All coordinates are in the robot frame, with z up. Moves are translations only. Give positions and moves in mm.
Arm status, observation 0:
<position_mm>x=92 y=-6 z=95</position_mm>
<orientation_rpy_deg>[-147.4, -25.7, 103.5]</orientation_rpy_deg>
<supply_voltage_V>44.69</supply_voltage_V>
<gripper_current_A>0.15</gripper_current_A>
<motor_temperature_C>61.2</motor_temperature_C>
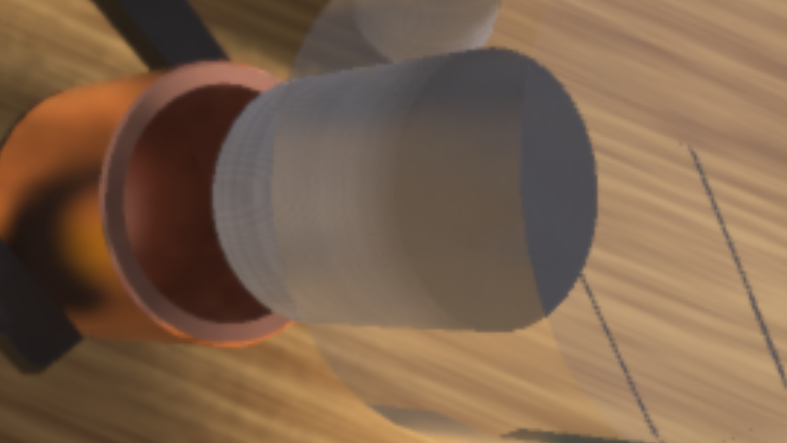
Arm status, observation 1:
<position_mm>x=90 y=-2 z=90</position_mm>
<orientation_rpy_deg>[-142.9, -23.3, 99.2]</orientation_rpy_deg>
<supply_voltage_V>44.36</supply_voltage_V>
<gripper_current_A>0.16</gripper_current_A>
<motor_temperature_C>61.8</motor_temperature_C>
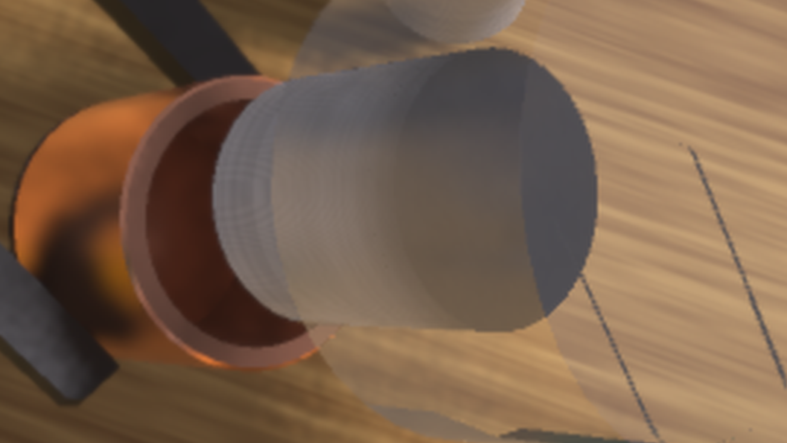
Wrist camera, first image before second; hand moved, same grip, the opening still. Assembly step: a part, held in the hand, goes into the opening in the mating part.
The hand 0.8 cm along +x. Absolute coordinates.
x=98 y=-2 z=90
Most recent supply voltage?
44.36 V
